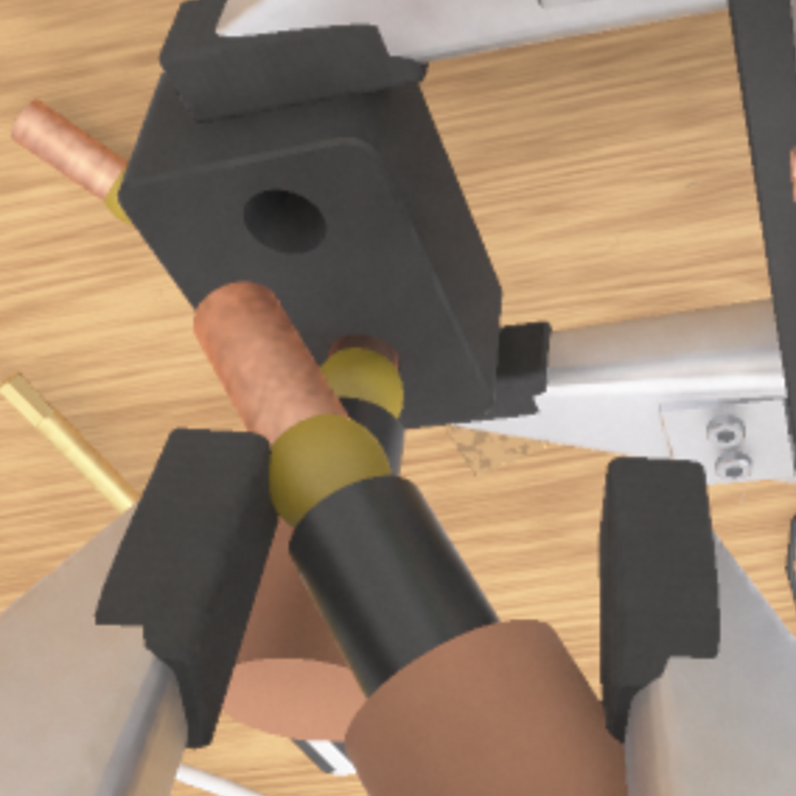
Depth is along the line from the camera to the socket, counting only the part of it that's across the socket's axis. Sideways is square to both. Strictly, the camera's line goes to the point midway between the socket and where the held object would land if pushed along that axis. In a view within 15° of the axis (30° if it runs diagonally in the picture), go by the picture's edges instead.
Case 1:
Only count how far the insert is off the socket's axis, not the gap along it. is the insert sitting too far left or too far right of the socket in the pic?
too far left
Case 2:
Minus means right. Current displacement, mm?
2.5 mm
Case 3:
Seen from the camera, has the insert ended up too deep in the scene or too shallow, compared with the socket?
Too shallow
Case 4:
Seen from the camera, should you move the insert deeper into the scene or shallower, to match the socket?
Deeper
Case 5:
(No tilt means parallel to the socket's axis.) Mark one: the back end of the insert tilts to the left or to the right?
right
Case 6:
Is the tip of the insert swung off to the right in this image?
No.
